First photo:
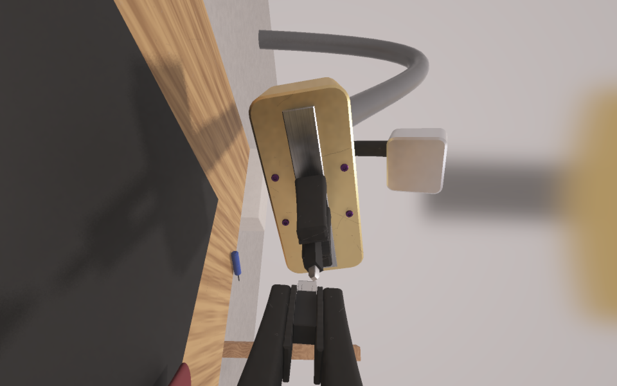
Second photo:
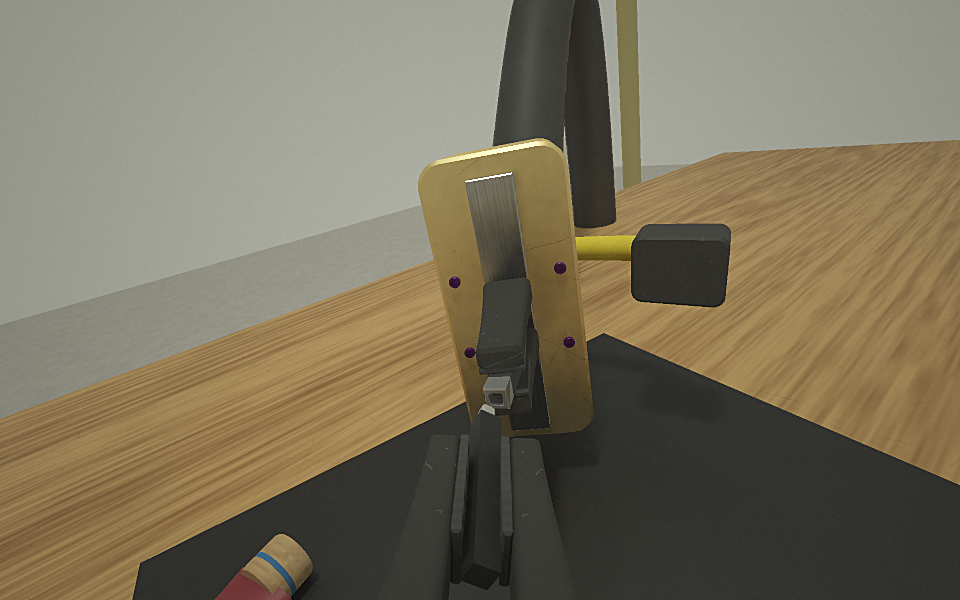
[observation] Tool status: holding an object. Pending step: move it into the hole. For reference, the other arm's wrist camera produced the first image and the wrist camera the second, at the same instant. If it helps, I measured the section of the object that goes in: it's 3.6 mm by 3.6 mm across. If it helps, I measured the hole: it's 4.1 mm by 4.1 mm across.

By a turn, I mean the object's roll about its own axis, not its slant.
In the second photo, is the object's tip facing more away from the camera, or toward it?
away
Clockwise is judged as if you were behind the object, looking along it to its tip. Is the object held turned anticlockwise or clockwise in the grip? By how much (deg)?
clockwise, 26 degrees
